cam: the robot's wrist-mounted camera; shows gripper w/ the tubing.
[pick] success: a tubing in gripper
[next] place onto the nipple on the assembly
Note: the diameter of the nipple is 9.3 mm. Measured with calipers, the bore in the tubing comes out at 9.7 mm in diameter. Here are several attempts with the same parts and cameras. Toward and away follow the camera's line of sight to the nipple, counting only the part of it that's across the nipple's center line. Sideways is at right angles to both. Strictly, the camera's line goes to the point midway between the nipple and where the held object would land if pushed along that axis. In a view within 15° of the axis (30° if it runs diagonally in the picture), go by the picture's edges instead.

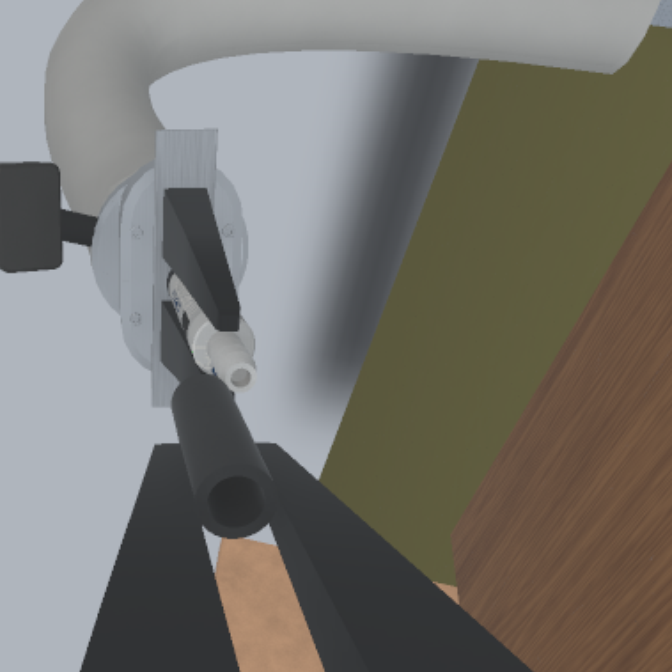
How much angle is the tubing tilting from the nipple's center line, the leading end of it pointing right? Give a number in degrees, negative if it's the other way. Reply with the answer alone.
0.0
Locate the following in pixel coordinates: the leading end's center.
(201, 403)

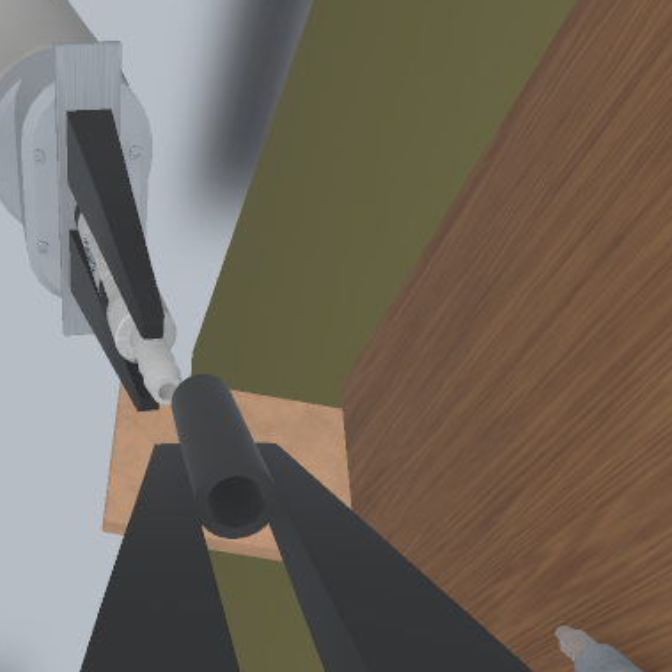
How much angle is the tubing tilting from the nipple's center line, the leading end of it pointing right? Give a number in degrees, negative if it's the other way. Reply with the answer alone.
2.2
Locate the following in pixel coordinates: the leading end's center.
(201, 403)

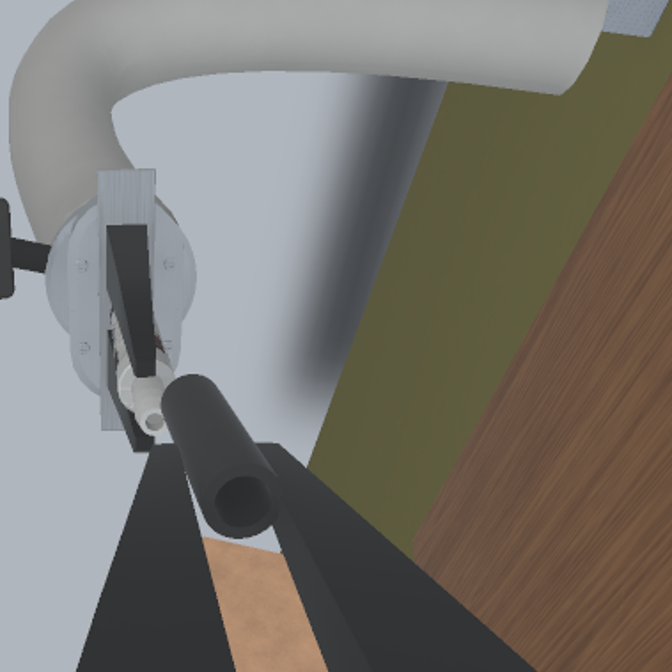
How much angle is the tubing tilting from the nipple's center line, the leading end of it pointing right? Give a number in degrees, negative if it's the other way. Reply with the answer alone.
-2.8
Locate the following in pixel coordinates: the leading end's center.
(190, 403)

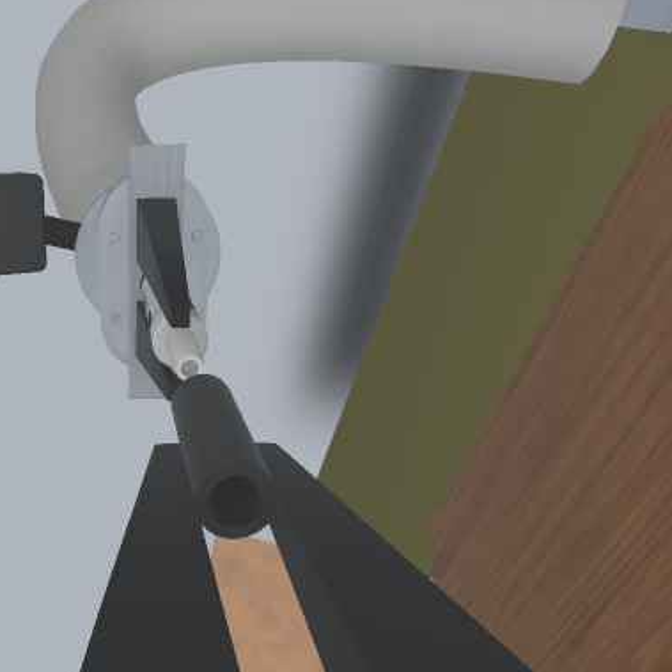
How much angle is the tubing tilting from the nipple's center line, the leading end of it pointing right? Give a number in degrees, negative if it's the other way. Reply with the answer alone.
0.0
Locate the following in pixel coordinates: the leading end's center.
(201, 403)

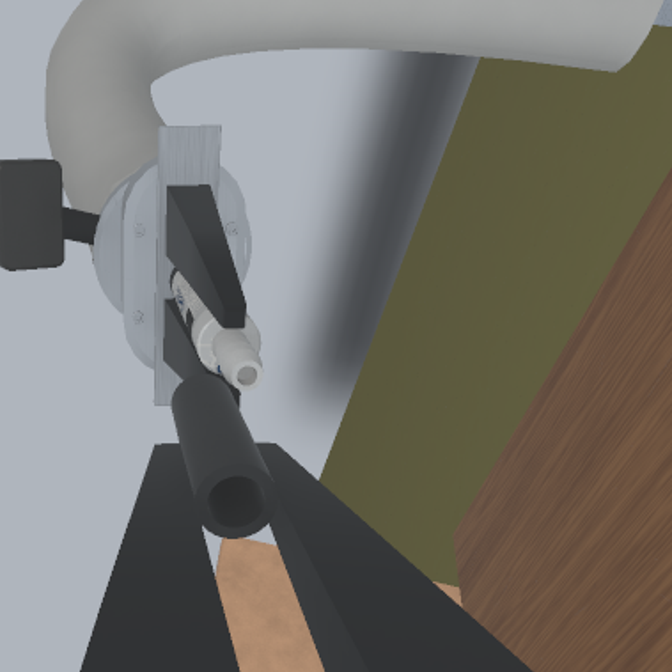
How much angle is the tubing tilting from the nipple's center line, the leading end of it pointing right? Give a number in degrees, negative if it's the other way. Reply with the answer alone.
0.0
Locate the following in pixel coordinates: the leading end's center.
(201, 403)

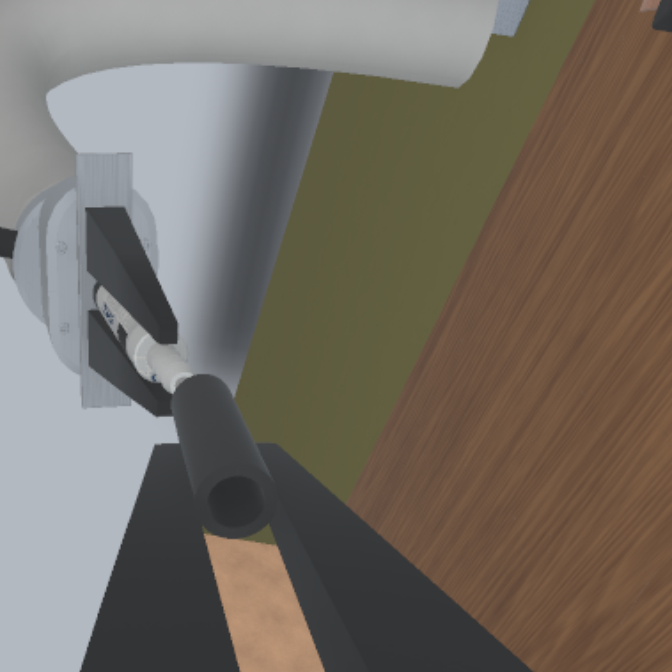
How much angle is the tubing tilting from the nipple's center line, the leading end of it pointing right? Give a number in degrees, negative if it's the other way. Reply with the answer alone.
8.4
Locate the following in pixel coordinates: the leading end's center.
(201, 403)

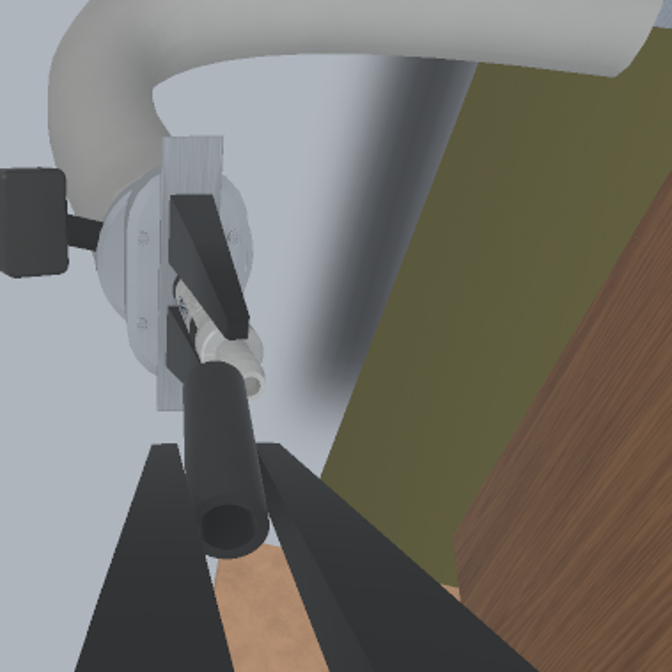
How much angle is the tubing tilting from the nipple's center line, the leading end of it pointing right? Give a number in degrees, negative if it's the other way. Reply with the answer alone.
7.9
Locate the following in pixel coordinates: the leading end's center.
(213, 388)

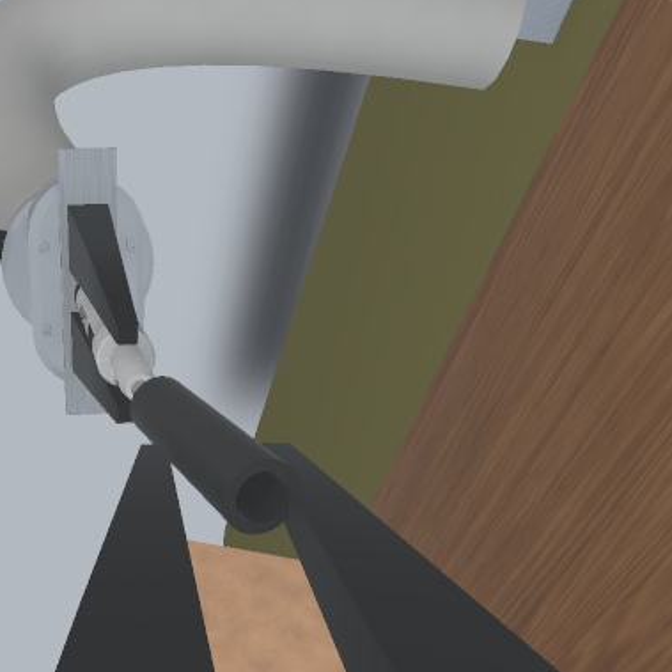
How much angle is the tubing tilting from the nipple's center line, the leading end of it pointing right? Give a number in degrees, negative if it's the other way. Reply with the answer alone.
-9.3
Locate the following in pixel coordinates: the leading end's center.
(158, 405)
